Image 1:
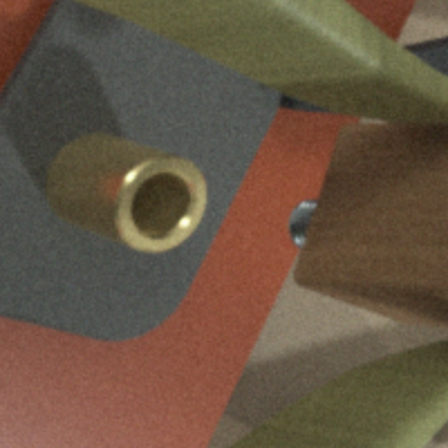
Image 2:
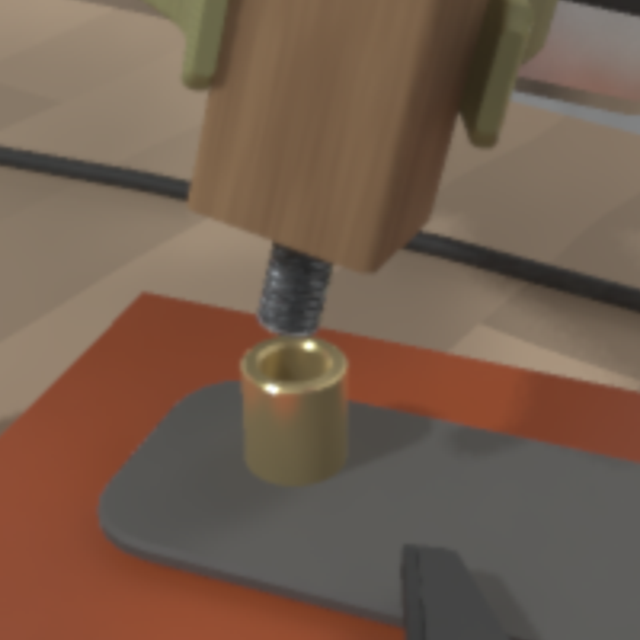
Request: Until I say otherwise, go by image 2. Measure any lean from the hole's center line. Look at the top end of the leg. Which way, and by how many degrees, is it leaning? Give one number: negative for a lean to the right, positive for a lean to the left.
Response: -12.9°
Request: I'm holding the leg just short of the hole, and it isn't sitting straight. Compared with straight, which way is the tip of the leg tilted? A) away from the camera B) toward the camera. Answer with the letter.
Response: B
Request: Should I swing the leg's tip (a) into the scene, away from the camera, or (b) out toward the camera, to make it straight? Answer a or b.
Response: a
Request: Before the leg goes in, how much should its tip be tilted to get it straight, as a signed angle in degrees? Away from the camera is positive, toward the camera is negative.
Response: +4.3°
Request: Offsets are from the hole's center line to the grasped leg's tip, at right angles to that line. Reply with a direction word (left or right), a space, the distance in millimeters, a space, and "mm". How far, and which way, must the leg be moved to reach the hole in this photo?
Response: right 0.8 mm
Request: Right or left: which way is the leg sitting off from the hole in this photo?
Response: left
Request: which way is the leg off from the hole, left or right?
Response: left
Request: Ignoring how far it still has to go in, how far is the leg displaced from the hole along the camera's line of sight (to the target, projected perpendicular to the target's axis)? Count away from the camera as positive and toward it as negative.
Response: -13.6 mm
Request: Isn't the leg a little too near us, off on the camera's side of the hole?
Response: Yes
